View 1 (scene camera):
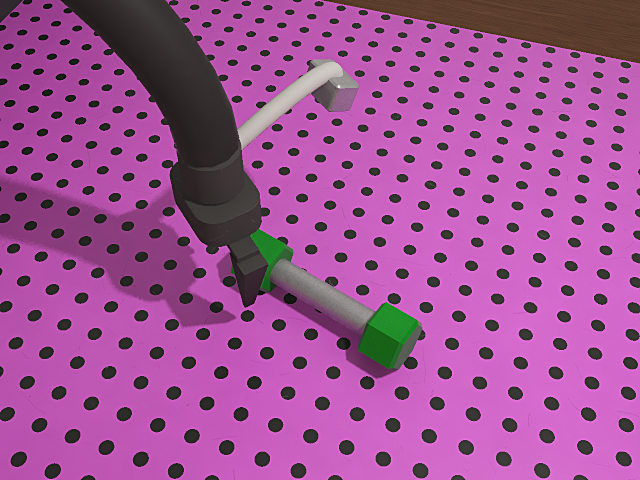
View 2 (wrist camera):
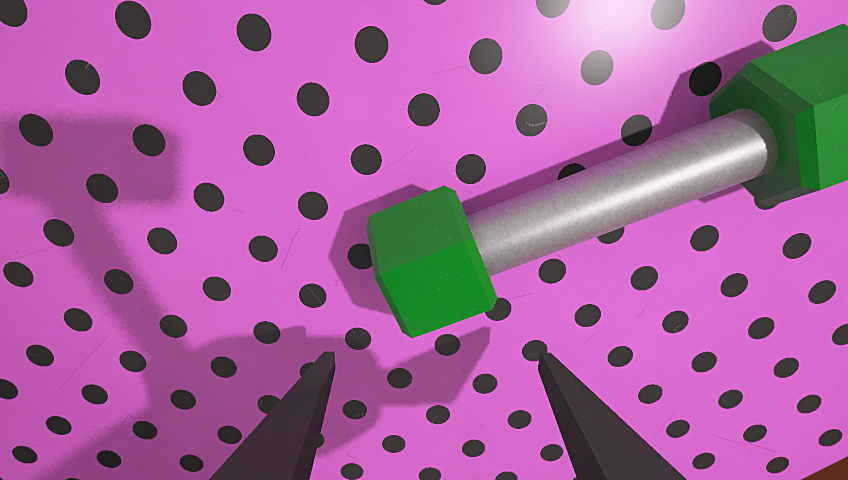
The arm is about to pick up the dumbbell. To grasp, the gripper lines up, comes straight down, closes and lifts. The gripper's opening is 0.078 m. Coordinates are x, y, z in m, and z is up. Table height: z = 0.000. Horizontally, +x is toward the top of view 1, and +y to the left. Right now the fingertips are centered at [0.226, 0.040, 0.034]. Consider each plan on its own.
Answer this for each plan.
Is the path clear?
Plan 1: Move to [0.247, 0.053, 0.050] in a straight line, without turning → Yes.
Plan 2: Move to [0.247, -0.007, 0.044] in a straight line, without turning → Yes.
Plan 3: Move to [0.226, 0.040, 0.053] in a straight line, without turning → Yes.
